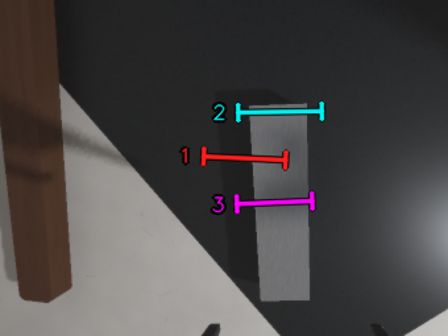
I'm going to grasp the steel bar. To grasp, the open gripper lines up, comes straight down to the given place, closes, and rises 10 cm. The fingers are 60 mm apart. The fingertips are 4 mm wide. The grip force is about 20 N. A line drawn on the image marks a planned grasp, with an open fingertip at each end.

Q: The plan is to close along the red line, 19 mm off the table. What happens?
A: A finger hits the steel bar on the way in.
